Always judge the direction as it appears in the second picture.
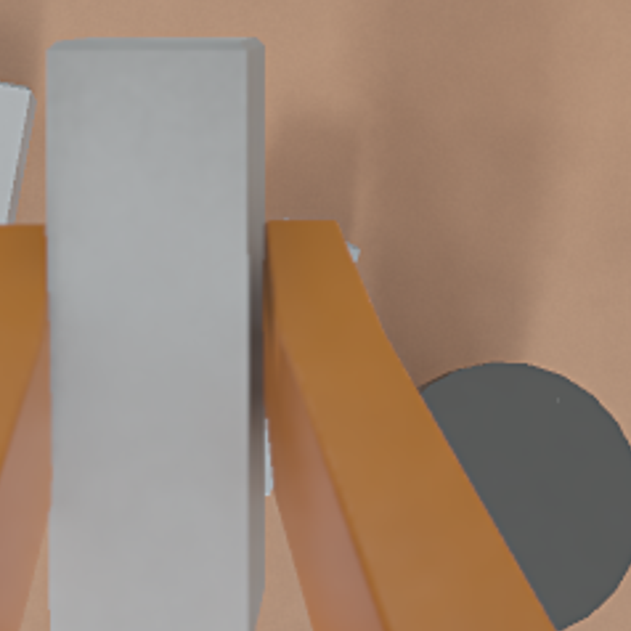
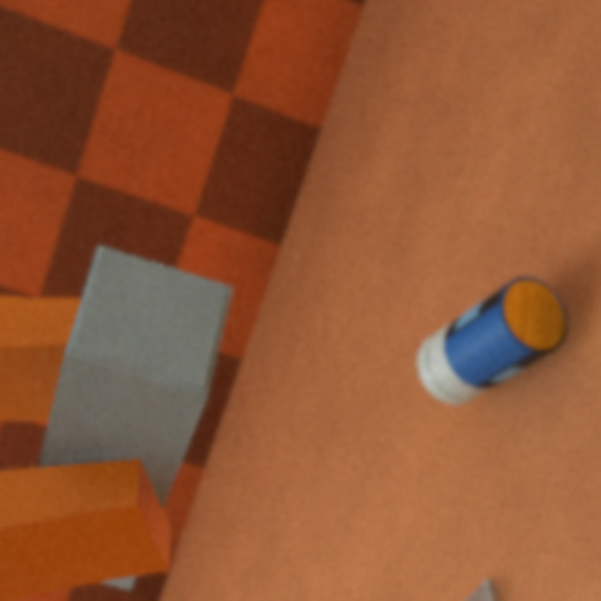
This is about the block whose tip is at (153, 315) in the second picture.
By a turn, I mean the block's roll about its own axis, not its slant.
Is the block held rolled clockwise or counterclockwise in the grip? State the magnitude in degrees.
clockwise, 9°

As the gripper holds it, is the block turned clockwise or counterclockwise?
clockwise
